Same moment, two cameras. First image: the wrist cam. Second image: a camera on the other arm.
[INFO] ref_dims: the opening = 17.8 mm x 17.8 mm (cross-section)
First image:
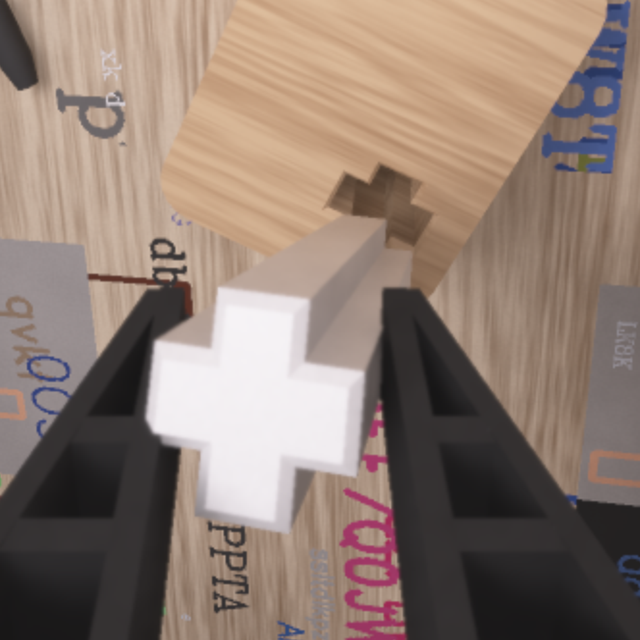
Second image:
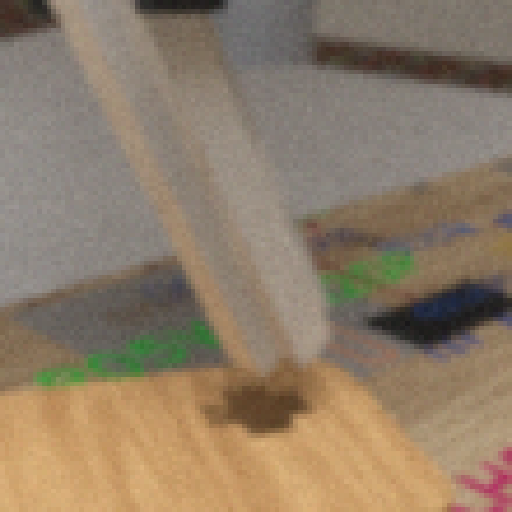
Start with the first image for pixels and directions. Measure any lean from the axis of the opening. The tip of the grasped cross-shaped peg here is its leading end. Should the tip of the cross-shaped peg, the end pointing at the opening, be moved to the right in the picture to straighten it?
No

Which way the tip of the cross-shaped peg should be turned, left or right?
It should be turned to the left.

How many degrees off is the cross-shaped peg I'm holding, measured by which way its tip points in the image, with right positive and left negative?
4°

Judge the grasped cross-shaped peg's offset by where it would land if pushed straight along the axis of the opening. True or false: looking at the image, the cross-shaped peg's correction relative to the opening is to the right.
True

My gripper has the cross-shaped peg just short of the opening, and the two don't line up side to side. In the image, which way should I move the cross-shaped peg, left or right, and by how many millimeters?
Right, 2.3 mm

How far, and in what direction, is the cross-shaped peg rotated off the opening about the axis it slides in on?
23 degrees counterclockwise

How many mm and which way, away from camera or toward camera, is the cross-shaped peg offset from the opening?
2.8 mm away from the camera.

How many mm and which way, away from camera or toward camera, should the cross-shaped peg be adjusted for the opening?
2.8 mm toward the camera.

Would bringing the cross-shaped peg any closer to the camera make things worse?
No

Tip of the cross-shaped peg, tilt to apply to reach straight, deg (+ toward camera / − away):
30°

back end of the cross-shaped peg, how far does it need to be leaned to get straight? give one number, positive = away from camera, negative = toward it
+30°
